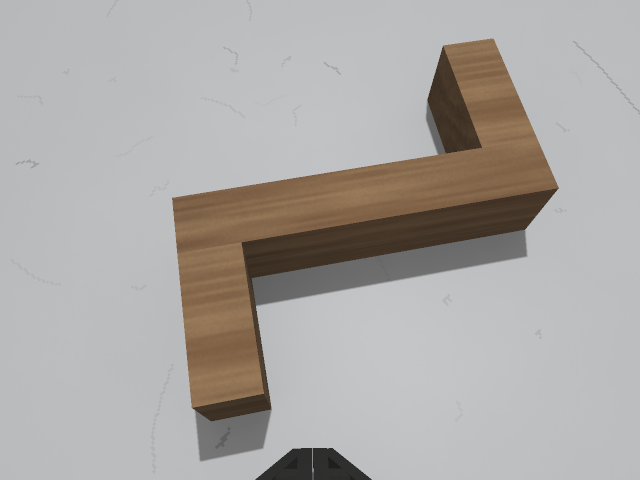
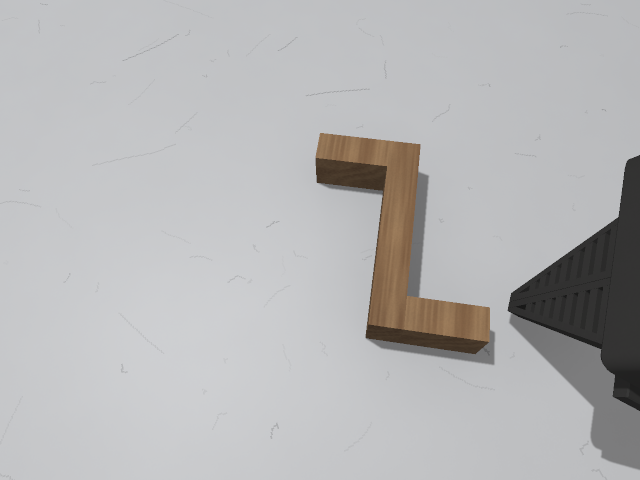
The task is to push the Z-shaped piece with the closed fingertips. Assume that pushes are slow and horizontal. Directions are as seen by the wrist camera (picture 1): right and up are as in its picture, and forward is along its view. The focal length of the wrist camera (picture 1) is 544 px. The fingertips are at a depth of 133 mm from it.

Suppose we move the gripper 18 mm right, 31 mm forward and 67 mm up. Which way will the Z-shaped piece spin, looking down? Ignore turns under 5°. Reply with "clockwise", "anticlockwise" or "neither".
neither
